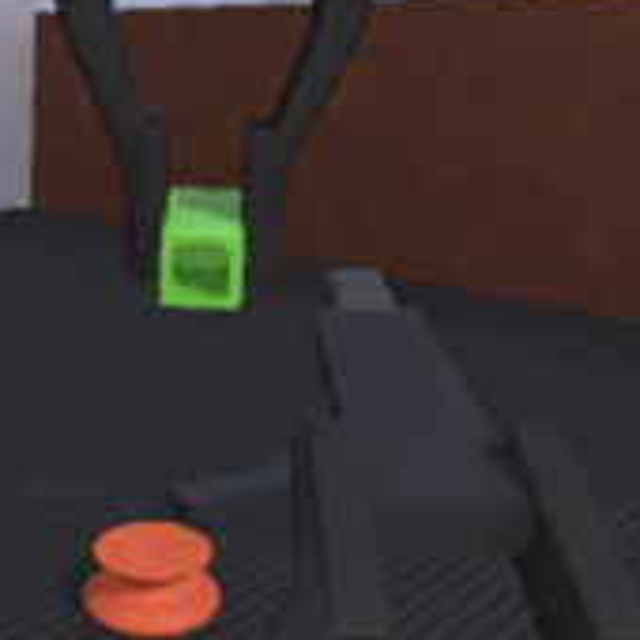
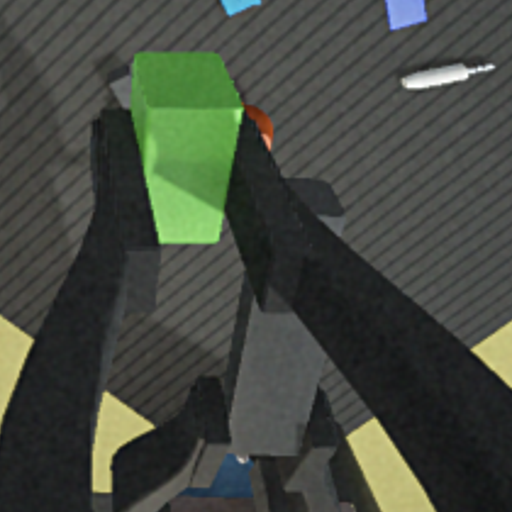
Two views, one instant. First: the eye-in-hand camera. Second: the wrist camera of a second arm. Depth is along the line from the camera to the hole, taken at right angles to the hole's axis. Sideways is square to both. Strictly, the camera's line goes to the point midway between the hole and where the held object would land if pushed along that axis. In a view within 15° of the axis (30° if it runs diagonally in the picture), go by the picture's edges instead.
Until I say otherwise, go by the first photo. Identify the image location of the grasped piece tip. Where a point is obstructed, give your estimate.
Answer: (351, 293)
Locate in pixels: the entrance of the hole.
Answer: (200, 270)
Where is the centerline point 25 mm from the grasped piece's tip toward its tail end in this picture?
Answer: (368, 335)
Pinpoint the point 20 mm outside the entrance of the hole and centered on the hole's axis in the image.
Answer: (198, 305)
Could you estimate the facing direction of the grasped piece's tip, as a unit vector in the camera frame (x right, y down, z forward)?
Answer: [0.01, -0.22, 0.98]
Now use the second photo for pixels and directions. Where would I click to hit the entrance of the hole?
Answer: (168, 208)
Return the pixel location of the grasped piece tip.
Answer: (311, 196)
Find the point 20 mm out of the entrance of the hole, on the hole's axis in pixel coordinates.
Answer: (160, 270)
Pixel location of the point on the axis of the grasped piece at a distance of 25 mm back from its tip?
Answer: (293, 275)
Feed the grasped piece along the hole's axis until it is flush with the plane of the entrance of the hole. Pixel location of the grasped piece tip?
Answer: (312, 195)
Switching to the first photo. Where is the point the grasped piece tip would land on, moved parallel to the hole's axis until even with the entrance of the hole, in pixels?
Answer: (351, 293)
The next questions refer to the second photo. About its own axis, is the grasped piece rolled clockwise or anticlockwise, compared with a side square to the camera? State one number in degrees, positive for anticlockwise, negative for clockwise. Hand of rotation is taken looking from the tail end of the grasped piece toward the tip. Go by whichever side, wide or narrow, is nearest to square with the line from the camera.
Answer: -29
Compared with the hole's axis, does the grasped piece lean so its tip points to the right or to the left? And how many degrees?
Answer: 1° left
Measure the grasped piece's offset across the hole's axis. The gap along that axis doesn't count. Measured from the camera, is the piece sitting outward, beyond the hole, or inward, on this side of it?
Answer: Outward
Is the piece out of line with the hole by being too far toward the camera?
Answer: No
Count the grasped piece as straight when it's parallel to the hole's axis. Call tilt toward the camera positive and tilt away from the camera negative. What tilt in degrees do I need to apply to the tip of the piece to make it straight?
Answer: +2°
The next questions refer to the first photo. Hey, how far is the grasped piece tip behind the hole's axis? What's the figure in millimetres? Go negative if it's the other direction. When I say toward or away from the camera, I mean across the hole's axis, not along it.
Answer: 10
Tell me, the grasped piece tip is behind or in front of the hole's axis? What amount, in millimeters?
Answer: 10 mm behind
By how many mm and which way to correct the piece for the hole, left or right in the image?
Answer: 32 mm left
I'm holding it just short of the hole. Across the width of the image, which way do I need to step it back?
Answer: To the left.
